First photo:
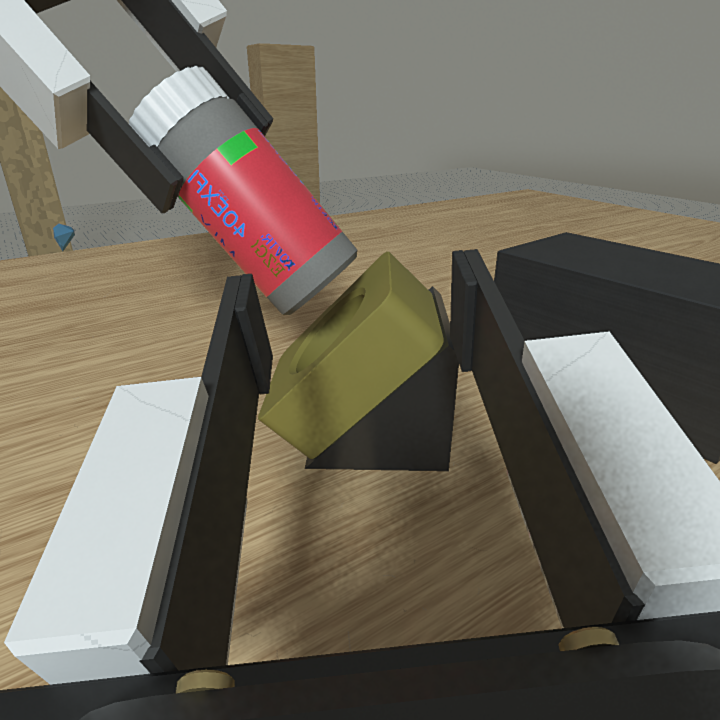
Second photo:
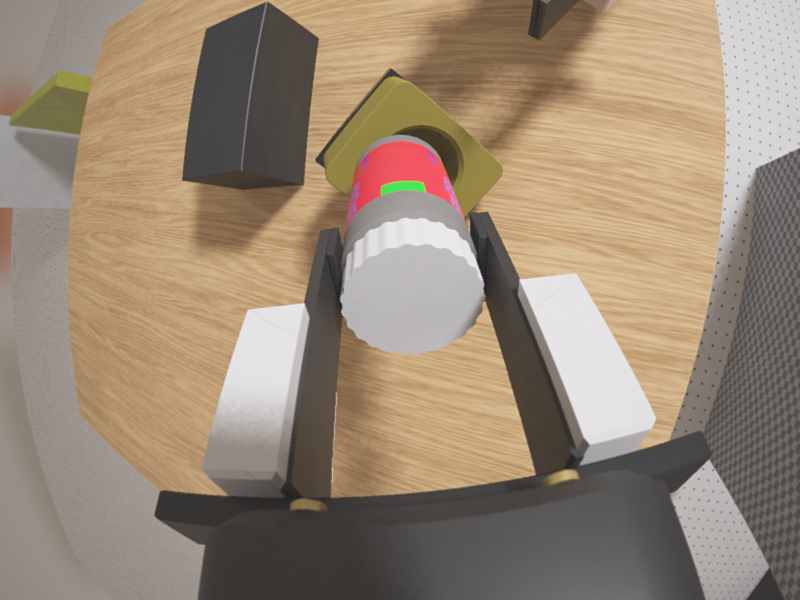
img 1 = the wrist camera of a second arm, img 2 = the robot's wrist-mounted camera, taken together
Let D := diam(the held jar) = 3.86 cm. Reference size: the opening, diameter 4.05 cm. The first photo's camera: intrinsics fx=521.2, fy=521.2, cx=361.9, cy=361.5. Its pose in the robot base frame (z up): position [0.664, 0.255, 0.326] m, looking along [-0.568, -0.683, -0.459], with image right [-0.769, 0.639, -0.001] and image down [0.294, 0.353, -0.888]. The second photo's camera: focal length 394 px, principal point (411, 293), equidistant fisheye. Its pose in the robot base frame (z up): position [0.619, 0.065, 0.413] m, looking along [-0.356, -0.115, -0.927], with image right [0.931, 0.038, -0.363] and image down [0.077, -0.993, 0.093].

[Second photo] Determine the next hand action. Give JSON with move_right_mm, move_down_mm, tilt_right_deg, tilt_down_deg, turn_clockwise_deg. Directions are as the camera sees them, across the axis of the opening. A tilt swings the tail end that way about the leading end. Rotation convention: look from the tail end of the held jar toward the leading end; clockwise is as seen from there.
{"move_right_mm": 11.9, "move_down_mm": 2.6, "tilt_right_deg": 9, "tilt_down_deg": -3, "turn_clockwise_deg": 0}
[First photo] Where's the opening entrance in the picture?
(326, 330)
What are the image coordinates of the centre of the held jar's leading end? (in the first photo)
(322, 286)
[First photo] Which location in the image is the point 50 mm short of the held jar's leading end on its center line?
(234, 182)
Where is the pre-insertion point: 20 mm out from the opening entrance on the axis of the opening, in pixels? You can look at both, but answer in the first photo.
(287, 296)
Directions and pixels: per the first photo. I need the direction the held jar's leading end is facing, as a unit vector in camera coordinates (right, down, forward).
[0.64, 0.74, 0.20]
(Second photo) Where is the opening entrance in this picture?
(419, 171)
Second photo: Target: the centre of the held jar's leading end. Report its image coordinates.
(399, 176)
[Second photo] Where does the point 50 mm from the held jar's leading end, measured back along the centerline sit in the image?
(405, 235)
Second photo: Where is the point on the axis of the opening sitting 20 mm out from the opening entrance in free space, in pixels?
(431, 185)
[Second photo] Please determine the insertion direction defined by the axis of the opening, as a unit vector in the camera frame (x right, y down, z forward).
[-0.23, -0.58, 0.78]
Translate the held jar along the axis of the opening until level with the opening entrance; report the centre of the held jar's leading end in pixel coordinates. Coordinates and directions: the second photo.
(393, 167)
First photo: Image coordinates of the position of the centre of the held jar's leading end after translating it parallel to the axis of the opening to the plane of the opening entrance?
(345, 306)
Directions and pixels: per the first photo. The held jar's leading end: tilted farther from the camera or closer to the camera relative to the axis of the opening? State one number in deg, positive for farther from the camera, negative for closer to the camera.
-6
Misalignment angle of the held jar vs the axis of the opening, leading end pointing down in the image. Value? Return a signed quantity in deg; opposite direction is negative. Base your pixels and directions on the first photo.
+8
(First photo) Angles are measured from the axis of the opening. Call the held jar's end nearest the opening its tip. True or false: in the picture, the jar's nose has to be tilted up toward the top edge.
True
